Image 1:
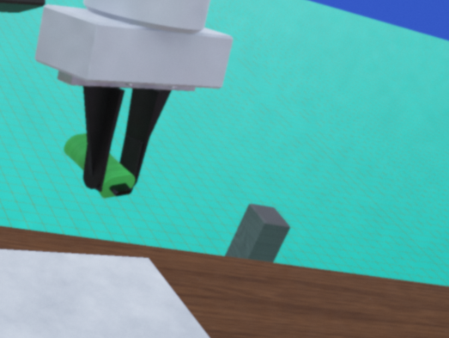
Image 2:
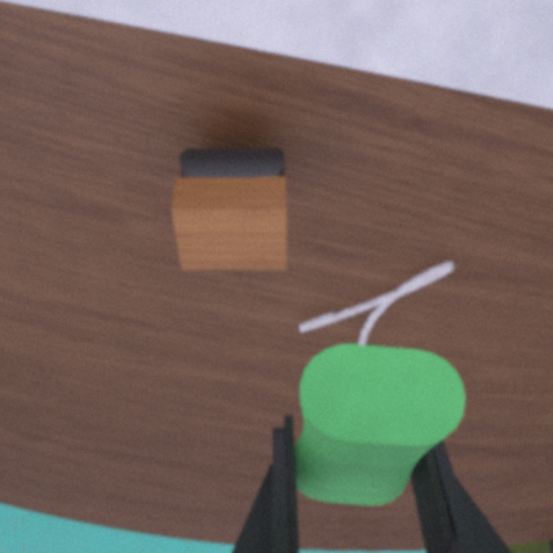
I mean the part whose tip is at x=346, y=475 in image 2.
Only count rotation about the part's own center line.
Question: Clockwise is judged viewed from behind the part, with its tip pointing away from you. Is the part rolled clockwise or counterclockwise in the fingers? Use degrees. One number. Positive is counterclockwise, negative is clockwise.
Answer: -9
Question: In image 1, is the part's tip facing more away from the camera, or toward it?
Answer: Toward
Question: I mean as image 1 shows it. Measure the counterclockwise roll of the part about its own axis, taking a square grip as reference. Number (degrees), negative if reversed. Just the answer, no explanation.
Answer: 9
